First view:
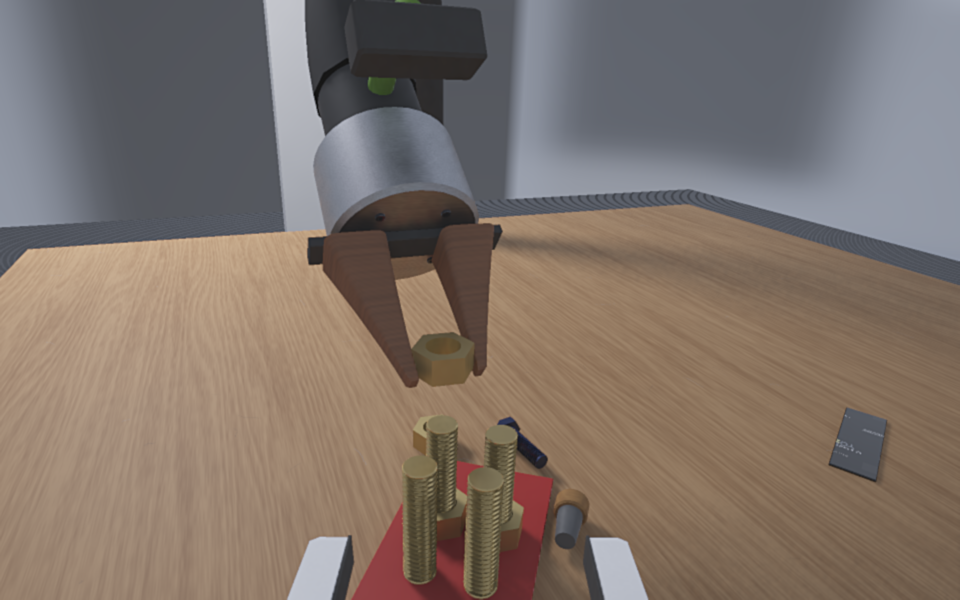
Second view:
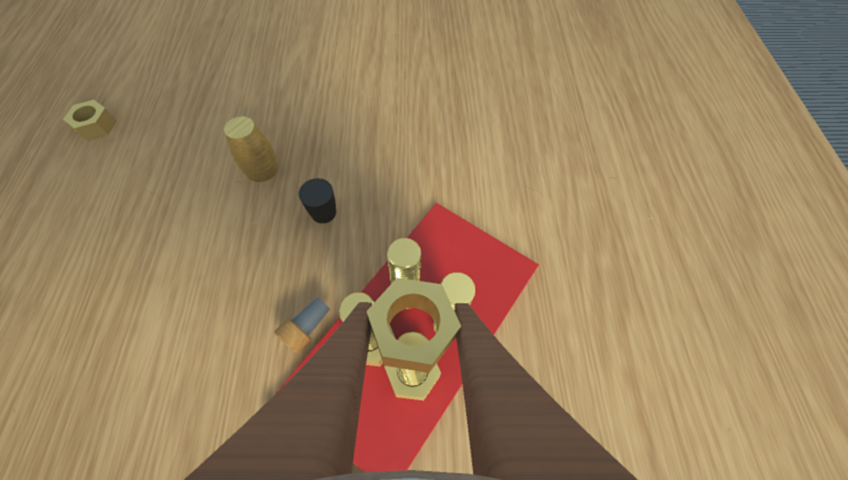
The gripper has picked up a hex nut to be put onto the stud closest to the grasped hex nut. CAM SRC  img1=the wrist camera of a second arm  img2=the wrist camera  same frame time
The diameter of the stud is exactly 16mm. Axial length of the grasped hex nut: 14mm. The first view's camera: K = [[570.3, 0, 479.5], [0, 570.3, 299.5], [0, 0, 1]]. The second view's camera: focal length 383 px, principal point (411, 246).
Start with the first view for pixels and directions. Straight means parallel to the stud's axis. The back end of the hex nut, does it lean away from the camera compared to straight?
No
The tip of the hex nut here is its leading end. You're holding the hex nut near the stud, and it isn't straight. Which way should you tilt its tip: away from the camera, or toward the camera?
toward
